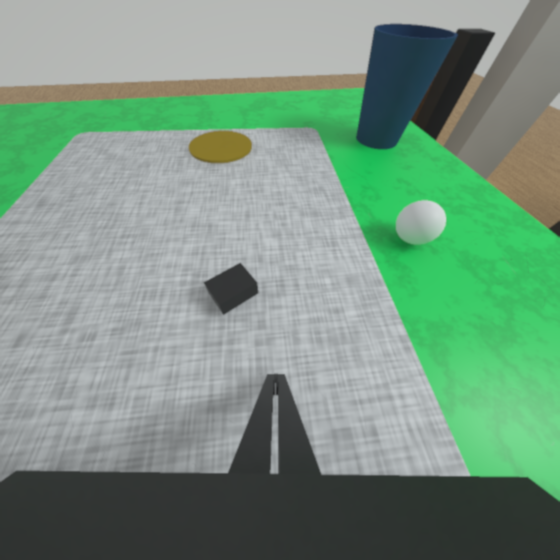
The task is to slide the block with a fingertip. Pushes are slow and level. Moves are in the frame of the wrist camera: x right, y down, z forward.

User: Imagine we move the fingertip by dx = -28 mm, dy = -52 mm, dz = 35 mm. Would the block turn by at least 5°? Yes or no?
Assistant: Yes

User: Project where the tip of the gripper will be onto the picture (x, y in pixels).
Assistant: (241, 291)
